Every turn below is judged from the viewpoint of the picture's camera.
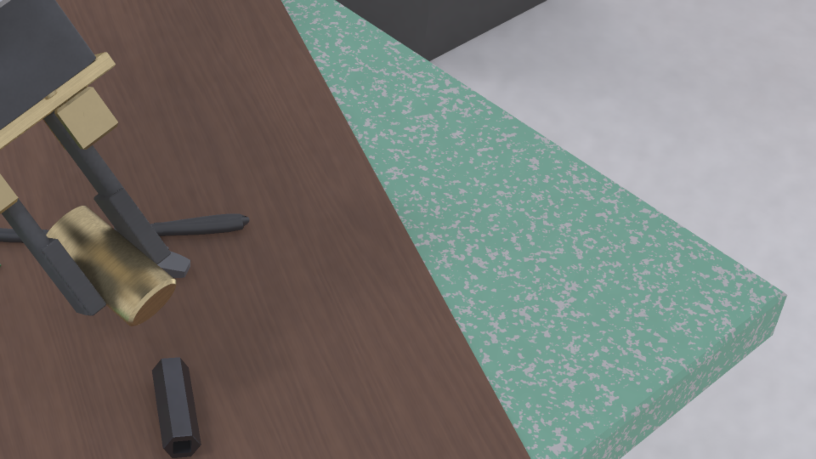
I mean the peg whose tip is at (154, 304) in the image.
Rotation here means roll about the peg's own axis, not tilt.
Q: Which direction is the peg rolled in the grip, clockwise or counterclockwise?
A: Counterclockwise

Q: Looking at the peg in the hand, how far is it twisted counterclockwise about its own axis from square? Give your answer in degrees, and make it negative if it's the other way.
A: +6
